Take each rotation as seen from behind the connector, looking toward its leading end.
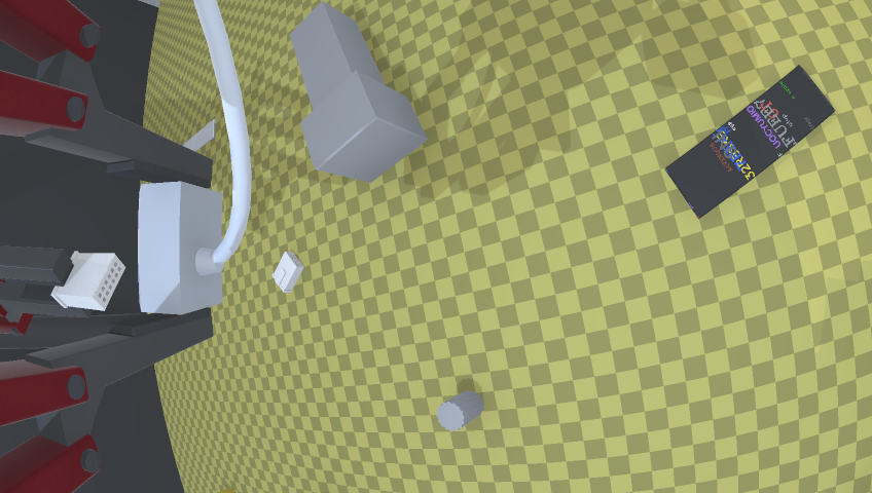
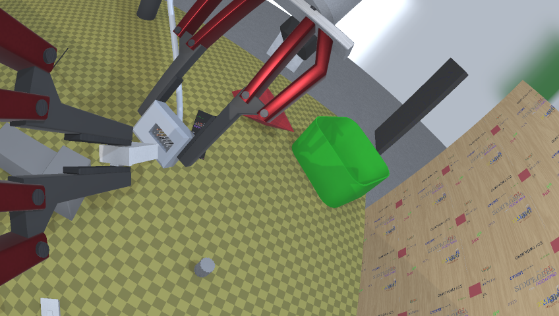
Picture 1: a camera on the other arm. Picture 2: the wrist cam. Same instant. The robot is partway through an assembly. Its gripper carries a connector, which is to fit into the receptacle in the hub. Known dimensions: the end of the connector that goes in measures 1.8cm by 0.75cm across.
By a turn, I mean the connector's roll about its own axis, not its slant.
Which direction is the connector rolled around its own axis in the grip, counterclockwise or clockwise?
Clockwise
